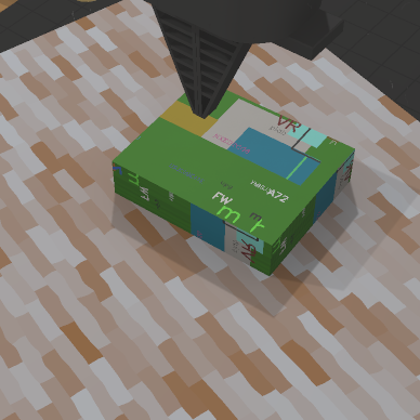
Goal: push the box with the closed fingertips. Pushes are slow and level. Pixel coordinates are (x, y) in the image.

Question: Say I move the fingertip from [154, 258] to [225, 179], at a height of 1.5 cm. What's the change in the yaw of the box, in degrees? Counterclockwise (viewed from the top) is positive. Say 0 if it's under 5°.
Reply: 0
